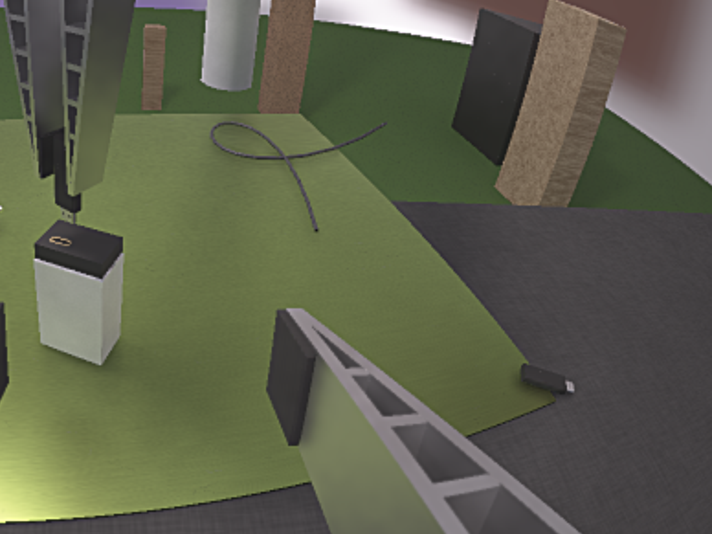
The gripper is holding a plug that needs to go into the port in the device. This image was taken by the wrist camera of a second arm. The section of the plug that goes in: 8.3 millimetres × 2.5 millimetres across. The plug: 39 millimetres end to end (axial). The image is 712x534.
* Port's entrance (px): (60, 241)
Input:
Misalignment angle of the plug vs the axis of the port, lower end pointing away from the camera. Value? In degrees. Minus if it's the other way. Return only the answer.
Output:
0
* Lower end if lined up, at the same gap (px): (59, 221)
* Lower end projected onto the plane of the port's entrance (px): (69, 239)
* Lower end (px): (68, 220)
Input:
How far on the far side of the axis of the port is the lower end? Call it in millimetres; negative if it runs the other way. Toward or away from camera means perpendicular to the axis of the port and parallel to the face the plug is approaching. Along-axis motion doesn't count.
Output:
1
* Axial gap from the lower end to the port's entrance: 11 mm
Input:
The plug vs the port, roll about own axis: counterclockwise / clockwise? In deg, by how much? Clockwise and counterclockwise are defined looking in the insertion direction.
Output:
Hard to tell from this view: somewhere between 38° clockwise and 2° counterclockwise. I'd look again from closer, or from another side.
